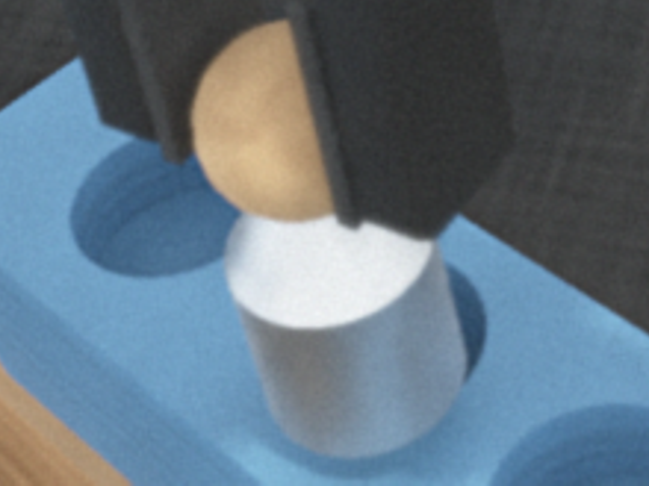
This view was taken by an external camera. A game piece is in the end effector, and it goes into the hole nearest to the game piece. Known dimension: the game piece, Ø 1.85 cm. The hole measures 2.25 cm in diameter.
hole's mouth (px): (371, 337)
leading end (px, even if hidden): (367, 376)
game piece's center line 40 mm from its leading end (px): (275, 56)
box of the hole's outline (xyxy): [255, 249, 486, 433]
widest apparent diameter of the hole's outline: 236 px
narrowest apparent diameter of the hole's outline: 177 px
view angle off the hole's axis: 43 degrees
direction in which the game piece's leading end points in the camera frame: [0.16, 0.81, 0.57]
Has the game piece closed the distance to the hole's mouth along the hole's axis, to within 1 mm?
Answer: no
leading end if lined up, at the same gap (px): (364, 313)
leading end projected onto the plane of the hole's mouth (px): (373, 400)
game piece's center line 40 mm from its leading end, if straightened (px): (277, 50)
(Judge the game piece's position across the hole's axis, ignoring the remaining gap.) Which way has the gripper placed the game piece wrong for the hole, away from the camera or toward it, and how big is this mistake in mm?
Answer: Toward the camera, 7 mm.
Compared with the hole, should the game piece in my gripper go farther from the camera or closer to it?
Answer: It should go farther from the camera.
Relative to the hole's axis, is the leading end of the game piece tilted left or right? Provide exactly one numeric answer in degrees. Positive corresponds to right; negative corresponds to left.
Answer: 0
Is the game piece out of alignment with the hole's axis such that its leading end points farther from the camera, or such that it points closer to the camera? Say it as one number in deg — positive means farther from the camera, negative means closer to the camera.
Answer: +1
